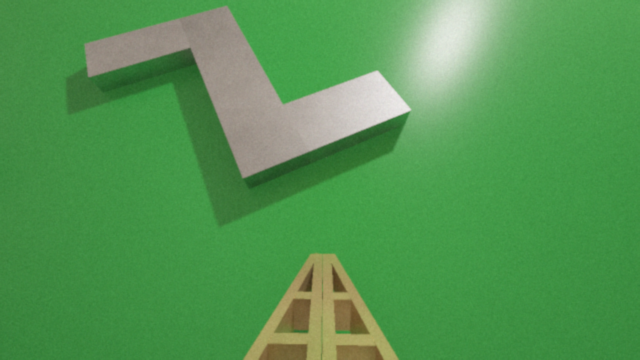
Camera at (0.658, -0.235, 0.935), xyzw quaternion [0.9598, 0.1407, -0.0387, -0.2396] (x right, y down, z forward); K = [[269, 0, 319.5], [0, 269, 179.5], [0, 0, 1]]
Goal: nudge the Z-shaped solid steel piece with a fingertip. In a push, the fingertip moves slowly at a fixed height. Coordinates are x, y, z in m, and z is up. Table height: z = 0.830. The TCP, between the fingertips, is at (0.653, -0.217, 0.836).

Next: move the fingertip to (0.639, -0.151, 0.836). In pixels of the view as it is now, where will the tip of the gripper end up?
(332, 118)

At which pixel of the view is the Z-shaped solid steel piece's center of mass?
(236, 81)

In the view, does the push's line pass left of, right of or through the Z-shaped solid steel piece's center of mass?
Right of it

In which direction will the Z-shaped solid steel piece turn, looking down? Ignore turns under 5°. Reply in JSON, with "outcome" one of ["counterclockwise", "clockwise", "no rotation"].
{"outcome": "counterclockwise"}

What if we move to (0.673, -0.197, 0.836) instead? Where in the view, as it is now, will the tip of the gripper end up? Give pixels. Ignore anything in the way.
(386, 228)

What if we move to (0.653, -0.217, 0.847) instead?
(322, 256)
